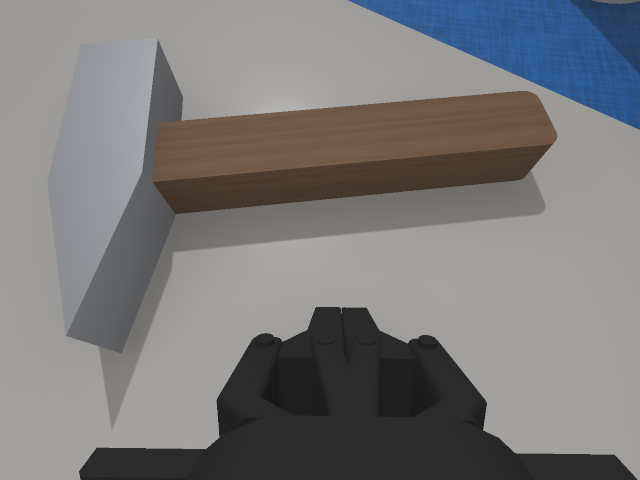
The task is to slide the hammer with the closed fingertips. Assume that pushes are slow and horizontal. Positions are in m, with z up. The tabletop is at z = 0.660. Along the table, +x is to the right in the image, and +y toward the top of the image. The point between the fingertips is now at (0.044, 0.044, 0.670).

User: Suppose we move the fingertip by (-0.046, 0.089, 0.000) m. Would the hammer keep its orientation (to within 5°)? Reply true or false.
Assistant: false

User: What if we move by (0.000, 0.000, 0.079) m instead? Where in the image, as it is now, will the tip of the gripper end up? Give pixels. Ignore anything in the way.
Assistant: (369, 208)

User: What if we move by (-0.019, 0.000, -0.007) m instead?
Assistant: (282, 338)

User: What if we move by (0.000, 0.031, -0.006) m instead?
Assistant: (337, 251)

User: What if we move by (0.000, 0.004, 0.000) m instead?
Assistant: (340, 322)
